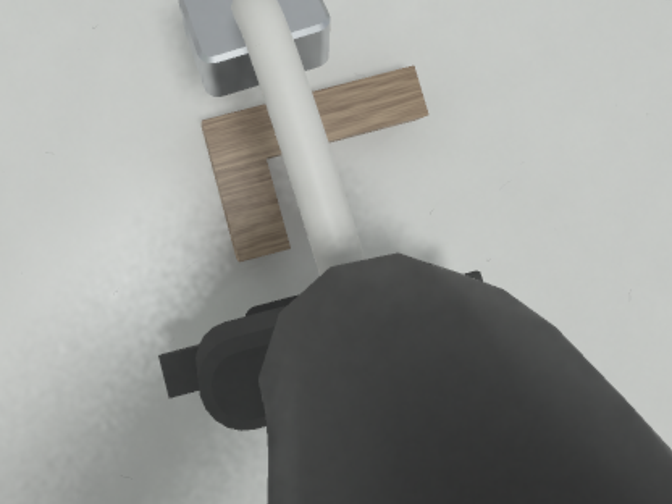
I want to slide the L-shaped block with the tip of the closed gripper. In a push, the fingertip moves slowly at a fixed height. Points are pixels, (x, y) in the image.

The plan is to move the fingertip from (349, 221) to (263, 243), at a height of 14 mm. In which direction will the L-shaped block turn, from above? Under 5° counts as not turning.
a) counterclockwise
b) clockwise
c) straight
b

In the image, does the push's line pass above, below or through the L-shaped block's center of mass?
Below it

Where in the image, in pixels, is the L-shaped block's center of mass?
(294, 146)

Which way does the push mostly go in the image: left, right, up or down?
left
